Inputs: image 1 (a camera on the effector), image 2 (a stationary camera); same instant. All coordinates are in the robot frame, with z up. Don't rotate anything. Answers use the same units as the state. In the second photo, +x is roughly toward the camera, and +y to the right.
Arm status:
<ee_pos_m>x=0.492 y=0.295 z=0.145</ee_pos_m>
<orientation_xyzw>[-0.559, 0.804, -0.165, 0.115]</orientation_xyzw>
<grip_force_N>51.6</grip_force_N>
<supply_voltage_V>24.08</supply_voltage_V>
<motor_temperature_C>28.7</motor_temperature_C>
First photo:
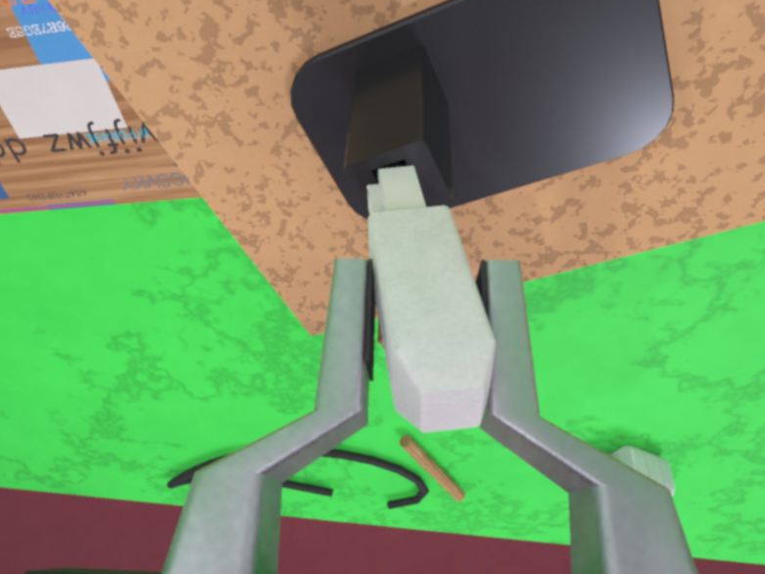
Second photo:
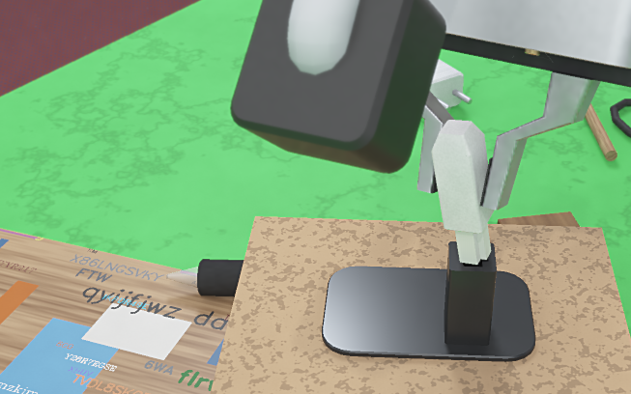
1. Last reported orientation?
[-0.559, 0.804, -0.165, 0.115]

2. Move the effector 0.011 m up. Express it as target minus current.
x=0.000 y=0.000 z=0.011

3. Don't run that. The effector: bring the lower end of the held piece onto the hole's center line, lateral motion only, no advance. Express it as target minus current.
x=0.000 y=-0.001 z=0.000
